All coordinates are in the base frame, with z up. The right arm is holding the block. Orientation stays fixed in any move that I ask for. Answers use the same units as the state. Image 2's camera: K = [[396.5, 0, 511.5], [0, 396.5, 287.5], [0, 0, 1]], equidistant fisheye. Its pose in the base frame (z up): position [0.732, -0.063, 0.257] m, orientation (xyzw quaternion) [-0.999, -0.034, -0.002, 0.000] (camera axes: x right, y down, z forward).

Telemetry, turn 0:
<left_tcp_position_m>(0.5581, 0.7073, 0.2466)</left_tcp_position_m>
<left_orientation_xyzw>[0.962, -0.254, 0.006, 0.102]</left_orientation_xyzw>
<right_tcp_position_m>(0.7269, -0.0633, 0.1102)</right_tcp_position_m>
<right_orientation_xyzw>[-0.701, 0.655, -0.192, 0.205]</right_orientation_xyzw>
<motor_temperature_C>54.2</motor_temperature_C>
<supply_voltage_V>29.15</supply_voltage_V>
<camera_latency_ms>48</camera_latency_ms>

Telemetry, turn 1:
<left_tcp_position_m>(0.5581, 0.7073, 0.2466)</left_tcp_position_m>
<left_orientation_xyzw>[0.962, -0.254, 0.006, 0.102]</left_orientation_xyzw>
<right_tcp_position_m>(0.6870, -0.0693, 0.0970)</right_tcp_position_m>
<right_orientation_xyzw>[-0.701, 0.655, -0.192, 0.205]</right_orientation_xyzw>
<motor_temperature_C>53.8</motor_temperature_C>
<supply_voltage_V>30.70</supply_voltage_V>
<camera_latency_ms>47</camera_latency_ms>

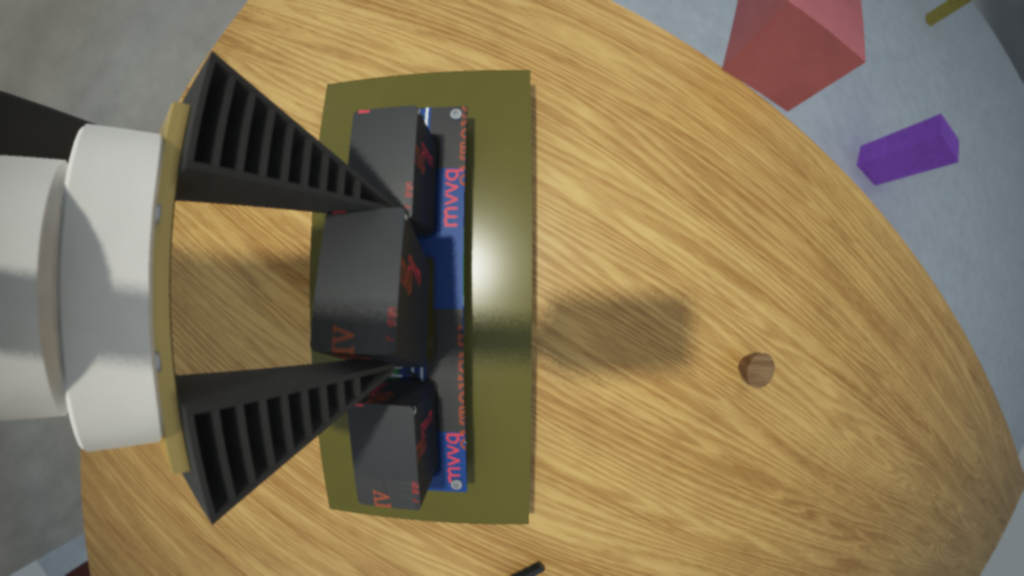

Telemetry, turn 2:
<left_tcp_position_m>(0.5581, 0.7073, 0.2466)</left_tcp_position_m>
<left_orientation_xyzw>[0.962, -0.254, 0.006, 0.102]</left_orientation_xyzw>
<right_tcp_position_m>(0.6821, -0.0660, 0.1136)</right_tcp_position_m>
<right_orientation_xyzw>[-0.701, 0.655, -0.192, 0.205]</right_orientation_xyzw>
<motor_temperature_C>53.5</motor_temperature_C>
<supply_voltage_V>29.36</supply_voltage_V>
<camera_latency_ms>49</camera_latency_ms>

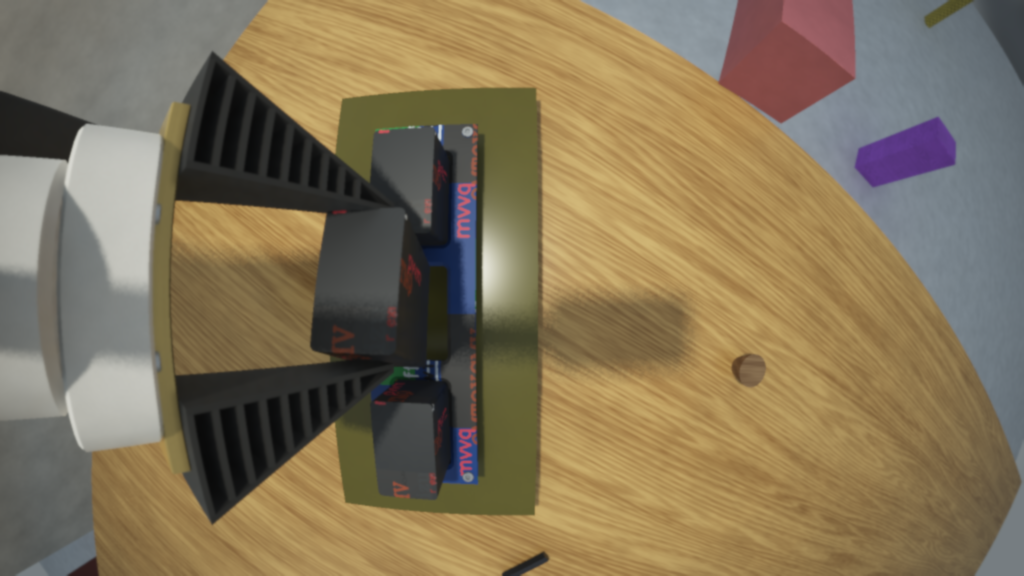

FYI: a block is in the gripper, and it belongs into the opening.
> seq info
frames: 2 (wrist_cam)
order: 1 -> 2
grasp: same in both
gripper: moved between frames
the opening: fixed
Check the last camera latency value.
49 ms

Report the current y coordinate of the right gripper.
-0.0660
